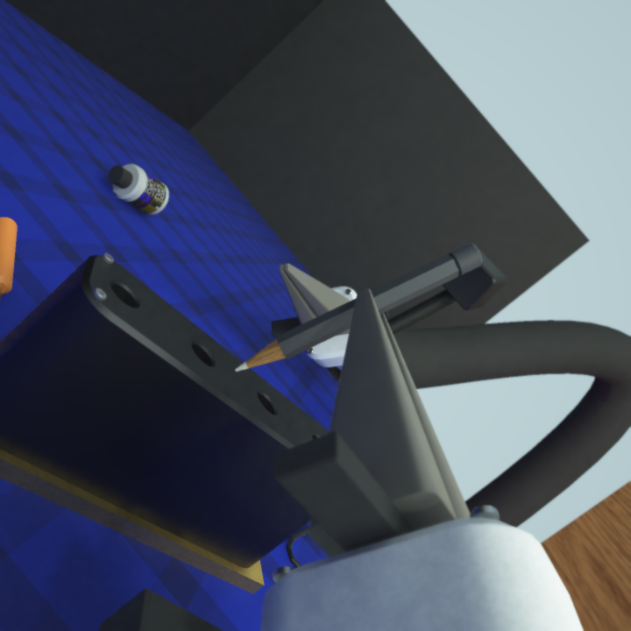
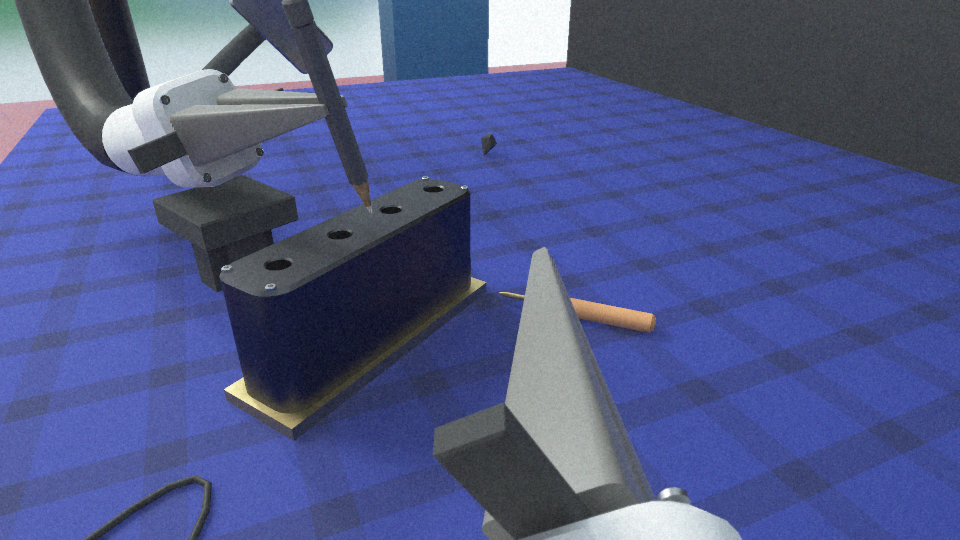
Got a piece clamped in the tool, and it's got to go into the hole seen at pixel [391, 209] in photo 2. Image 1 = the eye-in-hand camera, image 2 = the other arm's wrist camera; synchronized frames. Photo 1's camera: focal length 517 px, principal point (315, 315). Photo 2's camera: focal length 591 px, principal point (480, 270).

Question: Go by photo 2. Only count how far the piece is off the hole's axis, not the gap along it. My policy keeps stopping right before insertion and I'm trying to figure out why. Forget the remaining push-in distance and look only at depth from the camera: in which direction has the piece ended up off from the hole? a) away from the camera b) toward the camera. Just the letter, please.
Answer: b

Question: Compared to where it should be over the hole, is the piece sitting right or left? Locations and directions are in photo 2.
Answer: left

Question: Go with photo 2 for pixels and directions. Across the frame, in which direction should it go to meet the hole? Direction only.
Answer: right

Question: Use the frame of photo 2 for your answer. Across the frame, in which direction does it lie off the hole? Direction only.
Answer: left

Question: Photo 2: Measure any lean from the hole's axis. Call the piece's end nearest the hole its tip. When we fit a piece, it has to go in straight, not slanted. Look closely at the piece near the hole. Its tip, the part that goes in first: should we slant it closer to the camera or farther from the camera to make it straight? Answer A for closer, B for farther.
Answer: A

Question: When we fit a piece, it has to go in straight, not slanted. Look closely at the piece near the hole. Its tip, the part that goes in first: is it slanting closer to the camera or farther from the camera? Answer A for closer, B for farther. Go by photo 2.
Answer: B

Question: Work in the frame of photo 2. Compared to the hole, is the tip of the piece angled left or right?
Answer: Right.
